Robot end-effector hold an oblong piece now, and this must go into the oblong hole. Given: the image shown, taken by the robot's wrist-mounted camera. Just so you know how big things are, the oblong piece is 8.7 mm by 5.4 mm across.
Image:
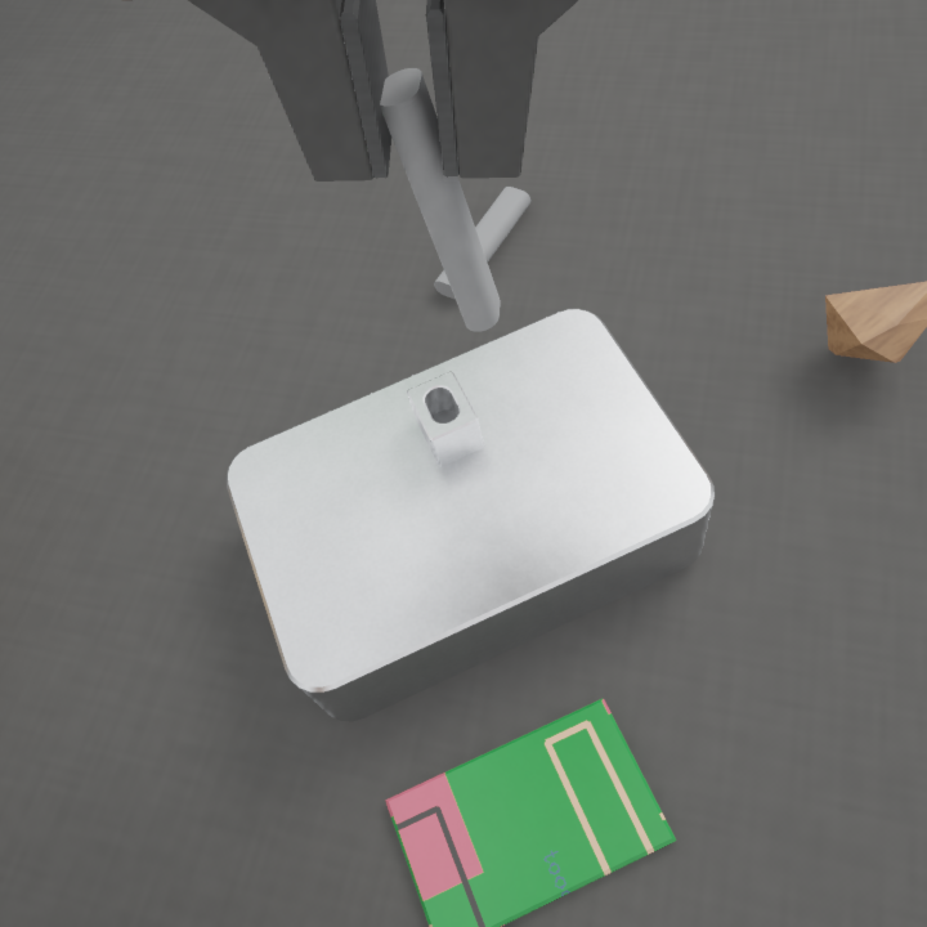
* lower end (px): (483, 312)
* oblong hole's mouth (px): (441, 404)
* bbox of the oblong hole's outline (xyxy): [424, 386, 458, 422]
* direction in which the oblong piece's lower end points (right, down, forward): [0.29, 0.61, 0.73]
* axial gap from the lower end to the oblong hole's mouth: 3.7 cm
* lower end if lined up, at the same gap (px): (403, 276)
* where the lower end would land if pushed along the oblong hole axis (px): (506, 437)
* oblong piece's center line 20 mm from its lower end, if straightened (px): (465, 217)
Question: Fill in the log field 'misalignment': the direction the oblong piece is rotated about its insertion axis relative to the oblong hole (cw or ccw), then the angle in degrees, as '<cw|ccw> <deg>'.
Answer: cw 25
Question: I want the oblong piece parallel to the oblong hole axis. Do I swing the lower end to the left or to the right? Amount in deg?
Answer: 7° left
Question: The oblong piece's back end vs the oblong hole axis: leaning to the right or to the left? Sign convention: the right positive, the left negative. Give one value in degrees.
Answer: -7
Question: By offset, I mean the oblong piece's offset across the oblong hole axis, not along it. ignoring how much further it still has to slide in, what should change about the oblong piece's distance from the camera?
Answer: make it farther
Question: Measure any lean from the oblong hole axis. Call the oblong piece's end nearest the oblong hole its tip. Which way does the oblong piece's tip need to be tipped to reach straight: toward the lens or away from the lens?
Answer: Away from the lens, by 11°.
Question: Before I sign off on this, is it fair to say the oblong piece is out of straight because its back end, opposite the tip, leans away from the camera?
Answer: Yes
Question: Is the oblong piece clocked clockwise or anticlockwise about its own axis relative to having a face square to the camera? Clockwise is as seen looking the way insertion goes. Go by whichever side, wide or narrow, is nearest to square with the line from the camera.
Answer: clockwise
